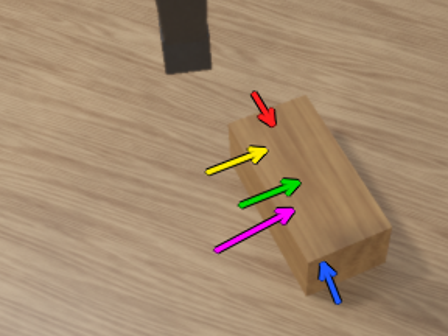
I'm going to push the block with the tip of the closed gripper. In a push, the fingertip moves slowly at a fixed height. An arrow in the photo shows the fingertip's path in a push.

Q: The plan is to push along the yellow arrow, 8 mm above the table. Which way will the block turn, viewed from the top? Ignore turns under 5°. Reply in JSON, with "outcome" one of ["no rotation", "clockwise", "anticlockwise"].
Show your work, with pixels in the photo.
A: The push goes from (208, 172) to (264, 150).
In the photo, it goes mostly right.
The center of mass is at (306, 192). Projected to the push's height, it's at (305, 203).
The push's line passes above the center of mass.
Pushing right, above the center of mass, turns it clockwise.
Answer: {"outcome": "clockwise"}
